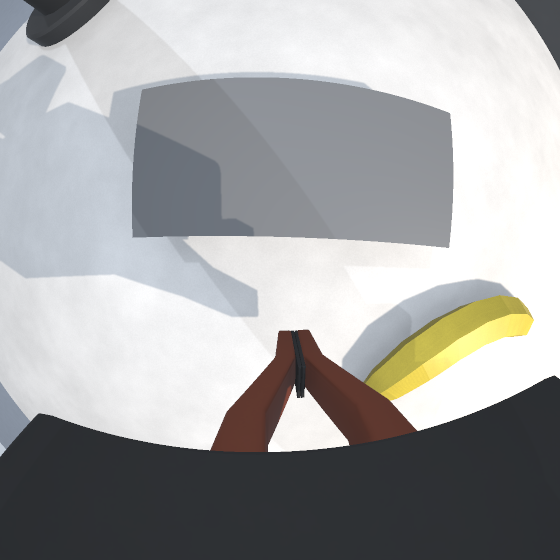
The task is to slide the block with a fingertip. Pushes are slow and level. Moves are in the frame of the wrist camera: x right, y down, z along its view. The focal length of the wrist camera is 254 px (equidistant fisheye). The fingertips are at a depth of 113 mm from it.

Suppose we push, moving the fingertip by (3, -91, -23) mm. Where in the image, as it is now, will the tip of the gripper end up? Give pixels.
(303, 126)

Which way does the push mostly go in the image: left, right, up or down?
up

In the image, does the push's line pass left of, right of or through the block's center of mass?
Through it

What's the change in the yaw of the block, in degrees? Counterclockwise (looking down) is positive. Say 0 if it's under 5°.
0

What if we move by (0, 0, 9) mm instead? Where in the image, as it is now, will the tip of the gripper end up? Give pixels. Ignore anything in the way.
(292, 339)

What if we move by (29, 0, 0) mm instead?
(355, 342)

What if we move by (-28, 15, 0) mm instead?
(233, 374)
